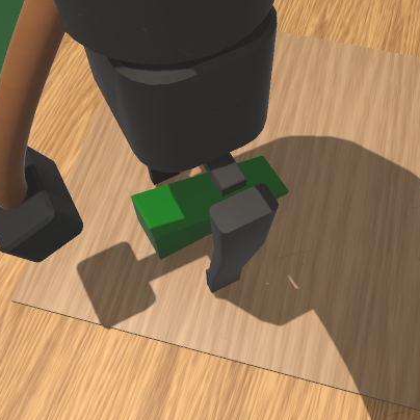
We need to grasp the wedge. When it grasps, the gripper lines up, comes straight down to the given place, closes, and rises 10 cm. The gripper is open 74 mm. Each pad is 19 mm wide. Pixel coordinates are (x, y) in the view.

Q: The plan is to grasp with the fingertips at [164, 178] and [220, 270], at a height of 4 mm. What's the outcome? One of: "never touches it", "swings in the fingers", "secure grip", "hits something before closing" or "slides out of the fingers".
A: secure grip
